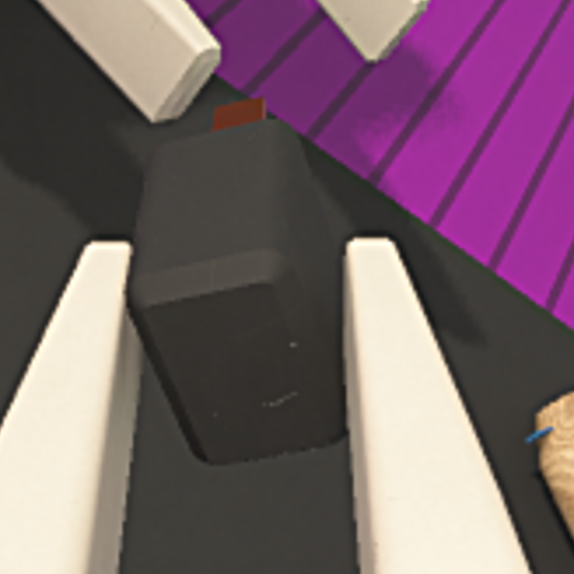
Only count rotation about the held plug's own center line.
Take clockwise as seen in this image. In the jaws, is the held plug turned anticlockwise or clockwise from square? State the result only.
anticlockwise
